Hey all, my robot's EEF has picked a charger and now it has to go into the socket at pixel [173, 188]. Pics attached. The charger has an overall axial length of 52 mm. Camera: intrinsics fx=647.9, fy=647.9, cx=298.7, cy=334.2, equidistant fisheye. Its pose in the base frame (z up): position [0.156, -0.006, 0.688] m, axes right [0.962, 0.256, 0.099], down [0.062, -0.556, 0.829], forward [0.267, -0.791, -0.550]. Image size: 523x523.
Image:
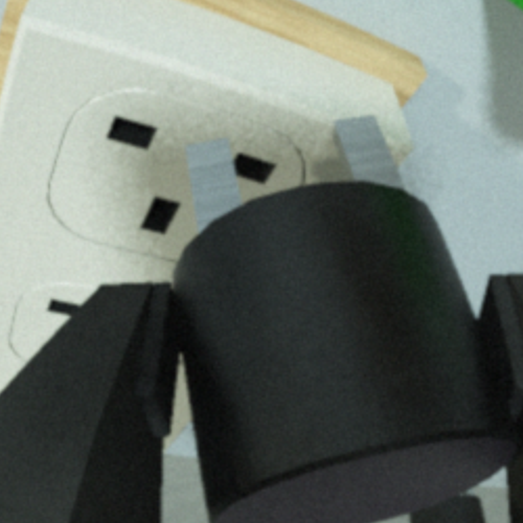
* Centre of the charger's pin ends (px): (283, 177)
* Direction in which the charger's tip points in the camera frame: [-0.21, -0.86, 0.46]
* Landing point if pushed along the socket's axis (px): (278, 143)
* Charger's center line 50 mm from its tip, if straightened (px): (319, 475)
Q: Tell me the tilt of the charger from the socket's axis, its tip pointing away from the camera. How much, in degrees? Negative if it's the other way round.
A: -5
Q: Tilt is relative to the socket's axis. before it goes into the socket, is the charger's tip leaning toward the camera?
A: yes
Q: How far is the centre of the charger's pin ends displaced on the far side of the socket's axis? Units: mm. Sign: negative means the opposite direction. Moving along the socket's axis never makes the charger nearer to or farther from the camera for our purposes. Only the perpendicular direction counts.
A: -9.6
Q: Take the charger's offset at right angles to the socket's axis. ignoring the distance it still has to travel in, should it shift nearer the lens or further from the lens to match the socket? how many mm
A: further from the lens, 9.6 mm
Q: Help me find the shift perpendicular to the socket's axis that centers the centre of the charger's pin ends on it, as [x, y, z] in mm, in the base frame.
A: [-16.3, -13.1, 0.0]
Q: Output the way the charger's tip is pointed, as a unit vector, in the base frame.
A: [-0.13, 0.06, -0.99]
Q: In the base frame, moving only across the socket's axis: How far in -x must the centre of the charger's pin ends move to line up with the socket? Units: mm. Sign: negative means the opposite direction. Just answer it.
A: +16.3
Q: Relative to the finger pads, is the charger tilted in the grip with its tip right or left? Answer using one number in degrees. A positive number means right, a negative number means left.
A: -12
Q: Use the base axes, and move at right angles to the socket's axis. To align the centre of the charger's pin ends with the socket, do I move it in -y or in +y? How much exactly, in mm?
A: -y, 13.1 mm
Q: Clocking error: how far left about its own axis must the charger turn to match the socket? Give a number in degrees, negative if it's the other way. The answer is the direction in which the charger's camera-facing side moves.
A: -30
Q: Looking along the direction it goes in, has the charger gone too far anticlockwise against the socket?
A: Yes
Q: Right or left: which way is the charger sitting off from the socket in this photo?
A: right
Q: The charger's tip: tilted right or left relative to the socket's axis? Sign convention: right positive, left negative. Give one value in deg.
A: -7
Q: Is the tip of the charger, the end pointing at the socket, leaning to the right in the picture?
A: No
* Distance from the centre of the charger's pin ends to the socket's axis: 20.9 mm
